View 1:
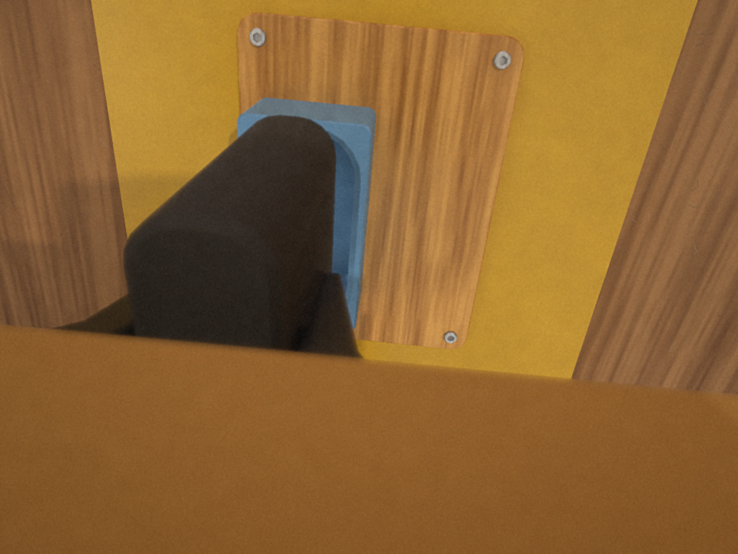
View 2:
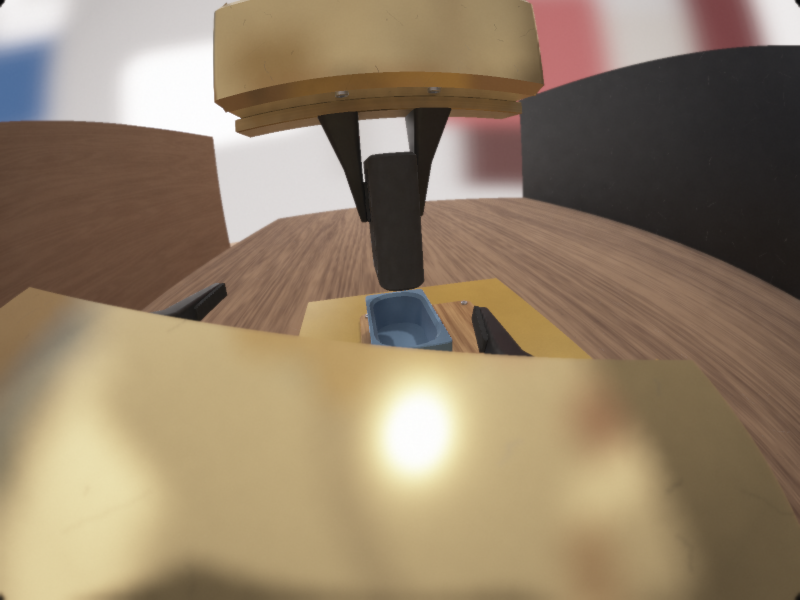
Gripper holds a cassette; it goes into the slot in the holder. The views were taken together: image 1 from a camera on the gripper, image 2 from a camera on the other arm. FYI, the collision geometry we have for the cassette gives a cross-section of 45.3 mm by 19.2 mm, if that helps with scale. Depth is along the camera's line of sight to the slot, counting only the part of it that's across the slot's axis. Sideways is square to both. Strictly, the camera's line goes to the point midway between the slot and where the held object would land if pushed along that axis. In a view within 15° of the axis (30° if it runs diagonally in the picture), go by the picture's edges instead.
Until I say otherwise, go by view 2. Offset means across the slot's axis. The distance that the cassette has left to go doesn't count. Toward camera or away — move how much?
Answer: 11 mm toward the camera.
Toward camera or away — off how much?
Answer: 11 mm away from the camera.
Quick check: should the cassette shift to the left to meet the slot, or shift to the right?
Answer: It should shift to the right.
